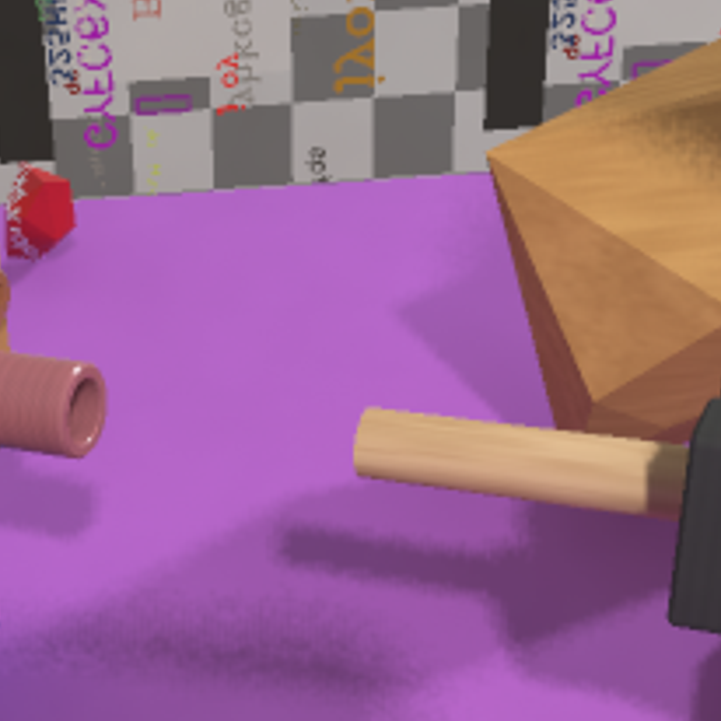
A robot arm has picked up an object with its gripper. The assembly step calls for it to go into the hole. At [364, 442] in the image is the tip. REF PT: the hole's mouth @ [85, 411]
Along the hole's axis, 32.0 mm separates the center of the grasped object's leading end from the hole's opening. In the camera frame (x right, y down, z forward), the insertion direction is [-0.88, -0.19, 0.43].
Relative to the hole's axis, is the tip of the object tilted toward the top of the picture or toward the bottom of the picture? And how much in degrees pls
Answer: 1° down
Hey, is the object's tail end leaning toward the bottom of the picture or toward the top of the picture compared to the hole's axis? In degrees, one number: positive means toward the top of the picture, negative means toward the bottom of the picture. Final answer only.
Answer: 1
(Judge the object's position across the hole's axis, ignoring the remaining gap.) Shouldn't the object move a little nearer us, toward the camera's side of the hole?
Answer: No
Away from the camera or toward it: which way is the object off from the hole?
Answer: toward
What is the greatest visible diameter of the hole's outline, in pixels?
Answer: 66
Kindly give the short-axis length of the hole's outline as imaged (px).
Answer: 31
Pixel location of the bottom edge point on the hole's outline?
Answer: [81, 443]
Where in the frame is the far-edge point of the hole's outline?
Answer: [100, 413]
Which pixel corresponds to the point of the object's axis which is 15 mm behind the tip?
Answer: [519, 462]
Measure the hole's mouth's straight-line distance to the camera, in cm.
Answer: 16.9 cm
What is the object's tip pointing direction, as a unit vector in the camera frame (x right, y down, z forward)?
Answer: [-0.90, -0.17, 0.40]
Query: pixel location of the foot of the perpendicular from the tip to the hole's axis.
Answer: [370, 453]
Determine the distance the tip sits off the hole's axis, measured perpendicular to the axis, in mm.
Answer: 2.5
